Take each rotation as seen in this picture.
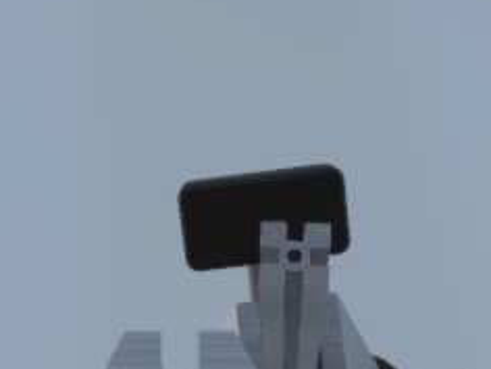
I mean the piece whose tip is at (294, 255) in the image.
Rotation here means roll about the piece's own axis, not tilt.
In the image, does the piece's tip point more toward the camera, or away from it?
toward

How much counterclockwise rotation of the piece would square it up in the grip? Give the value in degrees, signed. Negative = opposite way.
8.5
